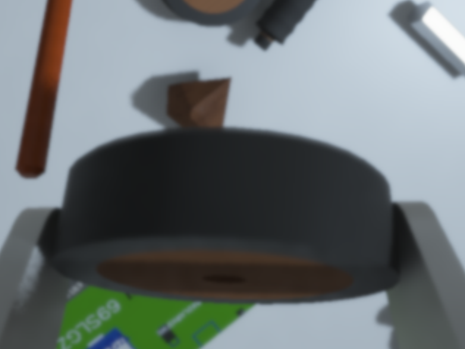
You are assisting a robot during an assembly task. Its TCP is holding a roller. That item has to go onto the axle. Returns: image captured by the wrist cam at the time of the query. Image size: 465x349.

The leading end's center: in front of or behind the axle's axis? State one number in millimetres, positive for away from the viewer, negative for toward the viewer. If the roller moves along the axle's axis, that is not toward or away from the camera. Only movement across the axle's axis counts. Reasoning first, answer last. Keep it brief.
Leading end at [228, 188], axle at [29, 176]
Gap along the axis ≈ 2.6 mm
Pushed straight on, it lands at [228, 167]
Its miss has a component of 18.3 px toward the viewer
Scale that way ≈ 2.89 px/mm
Offset = 18.3 / 2.89 = 6.3 mm
=> -6.3

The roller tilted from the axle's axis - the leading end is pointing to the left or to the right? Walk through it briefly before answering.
Leading end at [228, 188]
10 mm back along its center line: [224, 280]
If it were straight, that would be at [229, 280]
The difference has a component of 5.4 px to the left
At about 9.3 px/mm, that's 5.4 / 9.3 = 0.6 mm
Its tail end leans asin(0.6 / 10) = 3° that way, so its leading end points to the right
=> right

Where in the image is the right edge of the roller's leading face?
[376, 203]

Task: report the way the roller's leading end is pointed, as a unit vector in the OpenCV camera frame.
[0.04, -0.86, 0.51]

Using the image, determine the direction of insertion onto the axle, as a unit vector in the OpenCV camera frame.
[-0.02, -0.86, 0.51]
